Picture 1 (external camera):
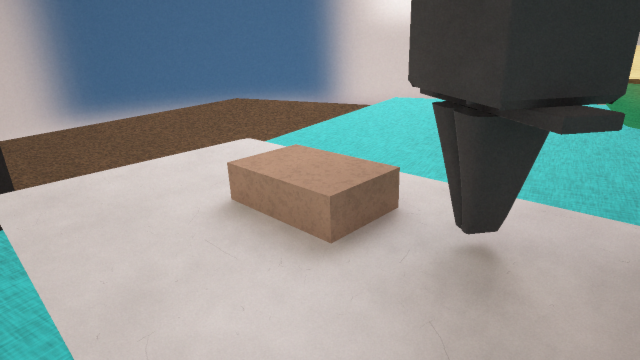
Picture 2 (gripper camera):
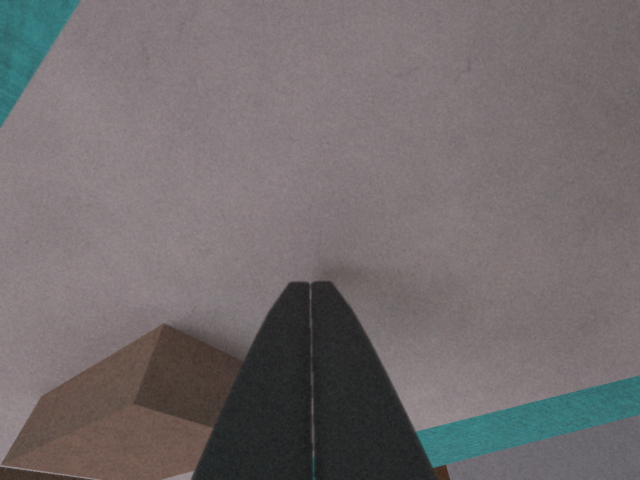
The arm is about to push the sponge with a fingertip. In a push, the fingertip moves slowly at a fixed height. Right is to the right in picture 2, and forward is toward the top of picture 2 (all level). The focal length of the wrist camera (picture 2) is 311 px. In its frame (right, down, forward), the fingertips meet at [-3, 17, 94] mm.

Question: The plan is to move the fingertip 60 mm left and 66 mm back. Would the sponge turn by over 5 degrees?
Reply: No.

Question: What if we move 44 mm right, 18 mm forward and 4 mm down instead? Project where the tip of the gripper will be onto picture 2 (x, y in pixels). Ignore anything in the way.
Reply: [467, 242]
